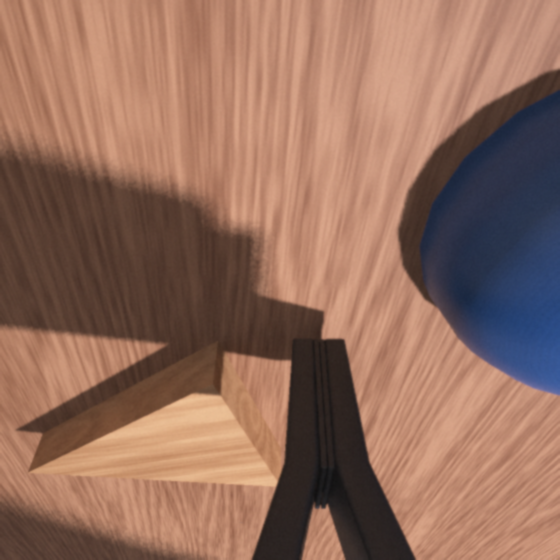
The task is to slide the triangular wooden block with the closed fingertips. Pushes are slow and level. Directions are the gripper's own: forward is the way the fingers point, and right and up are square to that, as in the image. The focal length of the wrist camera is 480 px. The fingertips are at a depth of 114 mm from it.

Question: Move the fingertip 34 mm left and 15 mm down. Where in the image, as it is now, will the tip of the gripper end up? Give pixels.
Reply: [180, 396]

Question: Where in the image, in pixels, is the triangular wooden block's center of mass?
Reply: [175, 432]

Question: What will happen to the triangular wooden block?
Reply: It slides, and turns counterclockwise by about 20° (seen from above).

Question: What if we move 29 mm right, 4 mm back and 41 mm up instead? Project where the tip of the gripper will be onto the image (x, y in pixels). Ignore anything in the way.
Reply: [502, 244]

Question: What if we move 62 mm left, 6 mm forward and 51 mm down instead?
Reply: [111, 442]
